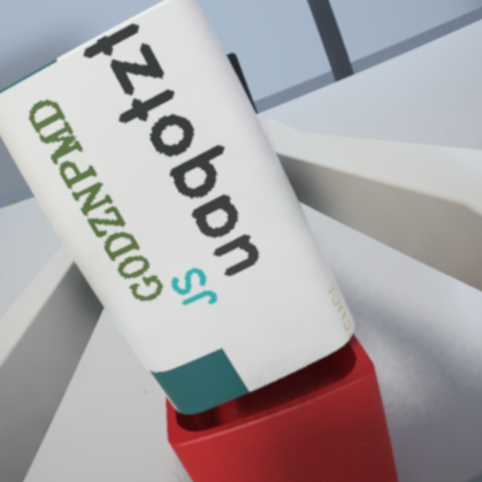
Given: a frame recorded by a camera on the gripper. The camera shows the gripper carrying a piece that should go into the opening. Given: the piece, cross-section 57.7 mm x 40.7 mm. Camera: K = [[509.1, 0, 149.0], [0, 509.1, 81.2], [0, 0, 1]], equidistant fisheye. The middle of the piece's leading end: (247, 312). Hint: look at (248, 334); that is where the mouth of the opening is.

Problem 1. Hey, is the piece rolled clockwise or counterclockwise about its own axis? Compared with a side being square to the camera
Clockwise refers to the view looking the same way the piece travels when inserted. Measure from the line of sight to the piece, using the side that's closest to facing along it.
clockwise

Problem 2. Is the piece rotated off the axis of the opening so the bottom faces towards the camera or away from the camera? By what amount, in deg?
1 degree towards

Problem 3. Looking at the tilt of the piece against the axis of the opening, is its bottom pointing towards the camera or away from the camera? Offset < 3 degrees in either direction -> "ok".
ok

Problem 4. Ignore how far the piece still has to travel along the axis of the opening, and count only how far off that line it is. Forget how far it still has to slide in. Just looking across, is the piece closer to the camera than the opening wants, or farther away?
closer

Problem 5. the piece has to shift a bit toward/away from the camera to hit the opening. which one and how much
away, 3.2 mm

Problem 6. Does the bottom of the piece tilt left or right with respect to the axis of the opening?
right

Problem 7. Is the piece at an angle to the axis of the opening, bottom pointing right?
yes

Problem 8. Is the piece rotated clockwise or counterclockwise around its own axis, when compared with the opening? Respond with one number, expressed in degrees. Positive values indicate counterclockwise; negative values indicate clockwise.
-1

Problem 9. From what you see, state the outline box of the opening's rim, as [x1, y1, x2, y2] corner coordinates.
[167, 257, 365, 438]

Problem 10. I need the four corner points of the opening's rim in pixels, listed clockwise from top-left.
(167, 305), (294, 257), (365, 369), (177, 438)

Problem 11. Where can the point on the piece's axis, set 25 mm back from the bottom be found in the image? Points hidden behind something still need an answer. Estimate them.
(201, 231)

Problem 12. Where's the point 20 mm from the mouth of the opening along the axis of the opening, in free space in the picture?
(223, 272)

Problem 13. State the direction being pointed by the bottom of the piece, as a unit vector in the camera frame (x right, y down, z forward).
[0.47, 0.88, 0.07]

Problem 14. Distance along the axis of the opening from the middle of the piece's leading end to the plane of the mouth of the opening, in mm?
8.9 mm

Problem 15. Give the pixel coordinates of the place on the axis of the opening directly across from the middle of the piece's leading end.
(237, 308)

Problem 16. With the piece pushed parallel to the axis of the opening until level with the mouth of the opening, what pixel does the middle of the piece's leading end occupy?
(257, 338)

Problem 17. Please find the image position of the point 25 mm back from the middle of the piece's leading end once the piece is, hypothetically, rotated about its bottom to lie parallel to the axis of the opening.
(213, 226)

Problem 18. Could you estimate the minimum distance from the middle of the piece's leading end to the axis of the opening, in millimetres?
3.7

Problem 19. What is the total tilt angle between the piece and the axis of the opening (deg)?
7
